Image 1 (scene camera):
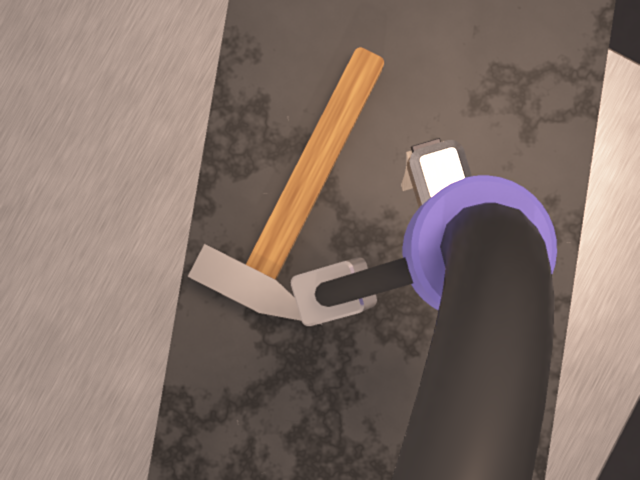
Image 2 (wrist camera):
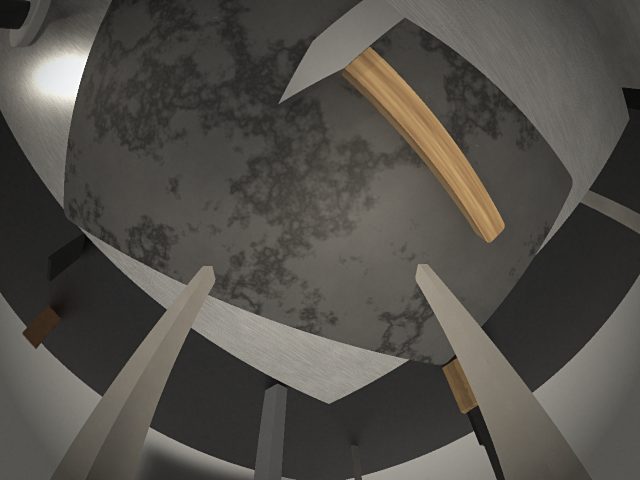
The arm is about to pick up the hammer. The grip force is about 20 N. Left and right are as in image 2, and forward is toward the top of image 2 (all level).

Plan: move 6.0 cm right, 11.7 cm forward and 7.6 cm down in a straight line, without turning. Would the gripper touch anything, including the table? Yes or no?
Yes
